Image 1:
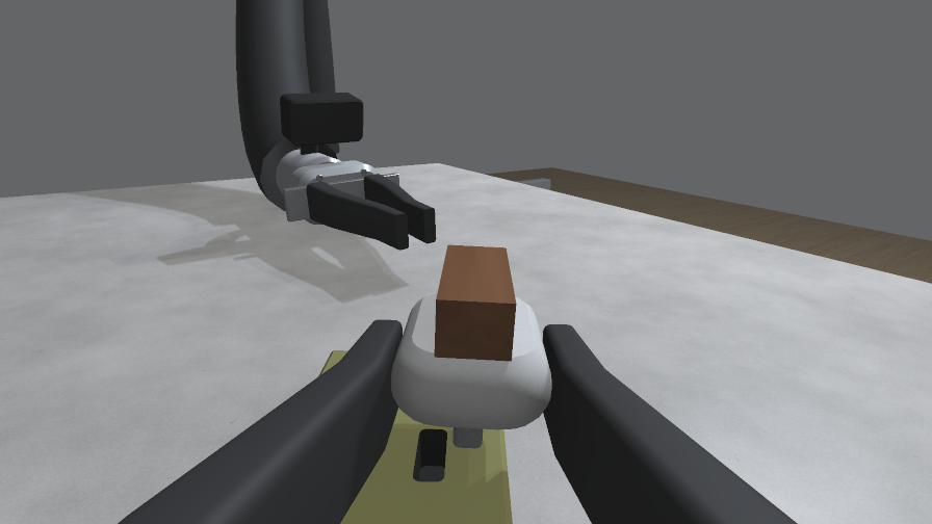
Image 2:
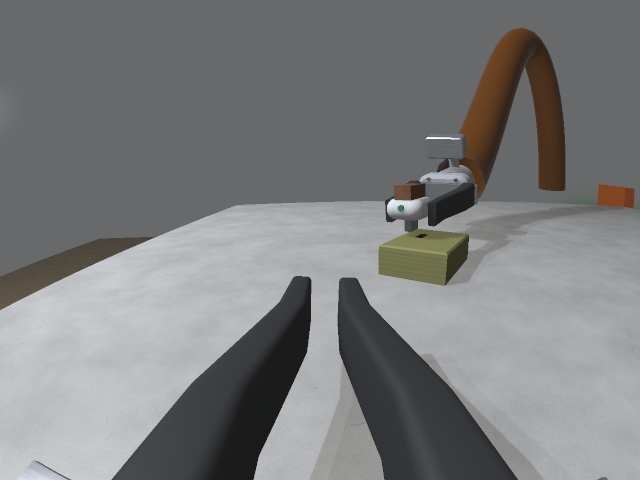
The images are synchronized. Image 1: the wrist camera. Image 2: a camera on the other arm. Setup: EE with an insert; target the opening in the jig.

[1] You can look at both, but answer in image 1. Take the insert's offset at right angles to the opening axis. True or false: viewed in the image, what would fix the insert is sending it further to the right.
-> False

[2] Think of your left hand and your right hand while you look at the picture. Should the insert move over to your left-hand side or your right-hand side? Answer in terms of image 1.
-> It should move over to the left-hand side.
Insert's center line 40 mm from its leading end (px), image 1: [476, 276]
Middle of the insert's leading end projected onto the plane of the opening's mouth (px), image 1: [467, 442]
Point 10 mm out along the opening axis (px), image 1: [430, 419]
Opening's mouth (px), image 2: [421, 235]

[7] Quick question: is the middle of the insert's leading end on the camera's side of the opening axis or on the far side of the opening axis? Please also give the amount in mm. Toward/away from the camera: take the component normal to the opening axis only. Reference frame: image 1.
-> Far side, 4.1 mm

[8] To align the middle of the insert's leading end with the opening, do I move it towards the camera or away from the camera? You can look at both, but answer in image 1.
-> Towards
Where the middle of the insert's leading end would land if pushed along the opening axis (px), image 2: [411, 235]
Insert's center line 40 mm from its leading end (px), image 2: [410, 186]
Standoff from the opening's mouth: 5.3 mm

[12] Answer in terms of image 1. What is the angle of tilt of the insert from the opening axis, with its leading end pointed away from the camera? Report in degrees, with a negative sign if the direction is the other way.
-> -1
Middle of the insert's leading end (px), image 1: [468, 425]
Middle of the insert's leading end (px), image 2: [411, 229]

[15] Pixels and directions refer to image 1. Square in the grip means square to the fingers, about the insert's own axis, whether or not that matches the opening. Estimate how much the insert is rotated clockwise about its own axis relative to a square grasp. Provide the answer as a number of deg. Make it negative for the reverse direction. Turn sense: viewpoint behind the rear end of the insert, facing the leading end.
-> 0
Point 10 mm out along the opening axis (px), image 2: [422, 225]
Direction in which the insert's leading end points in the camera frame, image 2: [0.06, 0.97, 0.21]
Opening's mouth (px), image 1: [431, 453]

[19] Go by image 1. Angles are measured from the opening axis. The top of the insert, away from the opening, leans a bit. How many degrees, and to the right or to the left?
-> 2° to the right

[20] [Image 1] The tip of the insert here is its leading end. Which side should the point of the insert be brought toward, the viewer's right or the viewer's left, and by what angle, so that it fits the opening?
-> The viewer's right, 2°

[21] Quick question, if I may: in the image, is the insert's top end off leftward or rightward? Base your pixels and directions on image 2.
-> It is off 2° leftward.

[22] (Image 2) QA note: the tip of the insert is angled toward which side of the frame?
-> Right

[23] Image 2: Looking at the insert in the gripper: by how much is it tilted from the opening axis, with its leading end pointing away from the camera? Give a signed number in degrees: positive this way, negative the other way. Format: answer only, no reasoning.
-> 1

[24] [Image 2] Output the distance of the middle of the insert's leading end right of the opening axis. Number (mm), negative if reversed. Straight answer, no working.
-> -10.0

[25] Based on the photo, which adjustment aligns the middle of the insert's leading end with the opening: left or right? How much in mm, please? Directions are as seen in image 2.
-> Right, 10.0 mm
